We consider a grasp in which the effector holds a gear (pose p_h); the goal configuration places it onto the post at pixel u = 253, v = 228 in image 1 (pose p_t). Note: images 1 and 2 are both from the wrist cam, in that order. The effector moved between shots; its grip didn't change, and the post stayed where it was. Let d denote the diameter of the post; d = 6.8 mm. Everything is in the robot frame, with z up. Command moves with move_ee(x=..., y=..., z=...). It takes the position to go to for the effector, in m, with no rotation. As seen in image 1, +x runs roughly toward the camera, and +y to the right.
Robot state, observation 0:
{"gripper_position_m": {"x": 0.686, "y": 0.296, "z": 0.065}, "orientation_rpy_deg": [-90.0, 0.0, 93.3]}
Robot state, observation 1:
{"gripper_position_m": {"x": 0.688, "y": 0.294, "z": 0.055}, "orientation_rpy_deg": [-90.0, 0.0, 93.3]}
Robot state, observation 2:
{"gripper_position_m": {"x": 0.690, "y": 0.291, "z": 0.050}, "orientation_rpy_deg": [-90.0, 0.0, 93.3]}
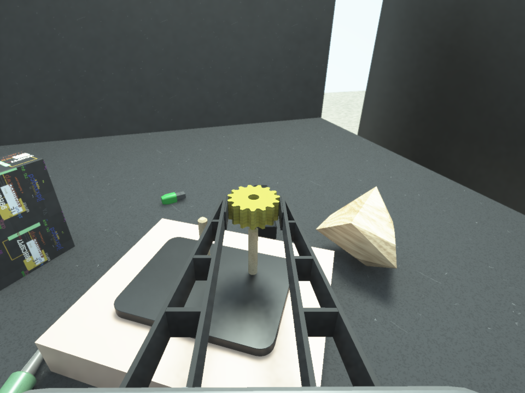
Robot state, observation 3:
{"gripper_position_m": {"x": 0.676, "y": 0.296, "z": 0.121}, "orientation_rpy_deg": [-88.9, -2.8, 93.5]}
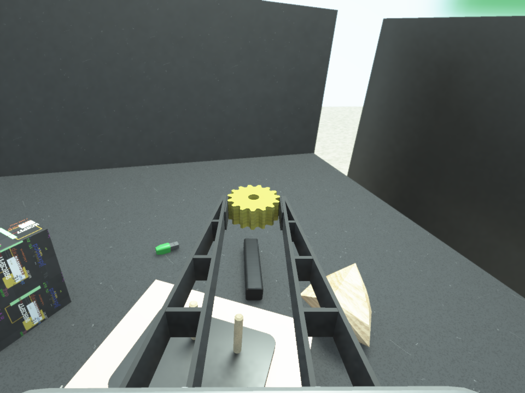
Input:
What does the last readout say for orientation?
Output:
[-88.9, -2.8, 93.5]
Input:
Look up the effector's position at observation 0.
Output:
{"x": 0.686, "y": 0.296, "z": 0.065}
